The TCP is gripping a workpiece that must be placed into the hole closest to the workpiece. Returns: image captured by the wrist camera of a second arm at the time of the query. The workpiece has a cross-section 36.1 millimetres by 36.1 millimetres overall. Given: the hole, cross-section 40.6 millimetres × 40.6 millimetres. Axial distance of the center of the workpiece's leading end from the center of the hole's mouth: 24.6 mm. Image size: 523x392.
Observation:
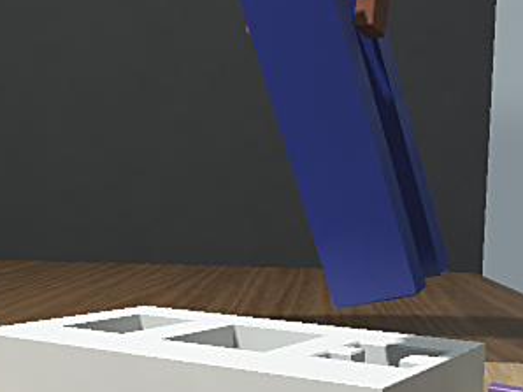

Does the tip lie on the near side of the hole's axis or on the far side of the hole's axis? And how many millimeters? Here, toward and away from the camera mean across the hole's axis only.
Unclear from this view: probably between 6.0 mm to the far side and 22.0 mm to the far side. A closer look or another angle would help.
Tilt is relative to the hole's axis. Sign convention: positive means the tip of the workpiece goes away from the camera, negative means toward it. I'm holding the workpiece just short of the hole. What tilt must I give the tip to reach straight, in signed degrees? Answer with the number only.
-6
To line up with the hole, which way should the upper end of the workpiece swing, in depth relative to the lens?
Away from the lens
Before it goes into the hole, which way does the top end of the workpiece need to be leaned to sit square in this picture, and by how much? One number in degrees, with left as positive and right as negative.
-18°
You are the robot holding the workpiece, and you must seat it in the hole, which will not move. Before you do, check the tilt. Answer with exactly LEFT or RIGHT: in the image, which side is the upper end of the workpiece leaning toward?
LEFT
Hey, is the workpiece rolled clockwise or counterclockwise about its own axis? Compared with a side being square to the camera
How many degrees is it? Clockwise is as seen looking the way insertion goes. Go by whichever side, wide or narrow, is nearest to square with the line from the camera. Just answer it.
clockwise, 28 degrees
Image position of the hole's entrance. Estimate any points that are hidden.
(381,353)
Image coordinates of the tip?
(394,289)
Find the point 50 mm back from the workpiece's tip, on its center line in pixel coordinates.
(359,166)
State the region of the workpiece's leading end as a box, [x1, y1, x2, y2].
[343, 271, 443, 307]
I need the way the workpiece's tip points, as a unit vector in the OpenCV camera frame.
[0.27, 0.93, 0.25]
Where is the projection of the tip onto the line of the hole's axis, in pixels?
(383,291)
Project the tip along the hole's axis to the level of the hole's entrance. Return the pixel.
(392,349)
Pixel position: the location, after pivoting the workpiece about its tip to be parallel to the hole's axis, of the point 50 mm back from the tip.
(398,161)
